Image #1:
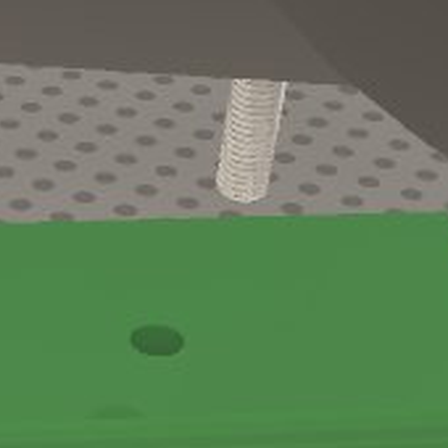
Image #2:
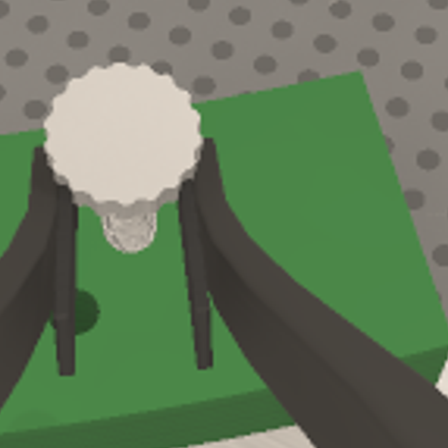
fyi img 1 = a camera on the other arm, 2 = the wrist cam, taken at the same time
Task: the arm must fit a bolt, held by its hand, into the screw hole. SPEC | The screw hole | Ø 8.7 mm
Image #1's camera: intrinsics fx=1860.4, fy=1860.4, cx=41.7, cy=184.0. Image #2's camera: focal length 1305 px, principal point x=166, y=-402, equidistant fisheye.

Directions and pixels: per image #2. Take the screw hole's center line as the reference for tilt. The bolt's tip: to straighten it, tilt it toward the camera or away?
Toward, by 8°.
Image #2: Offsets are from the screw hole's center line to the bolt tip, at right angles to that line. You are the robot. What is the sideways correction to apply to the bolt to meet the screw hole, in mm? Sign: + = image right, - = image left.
-11 mm
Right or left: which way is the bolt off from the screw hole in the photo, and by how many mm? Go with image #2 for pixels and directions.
Right, 11 mm
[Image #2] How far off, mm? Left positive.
-11 mm
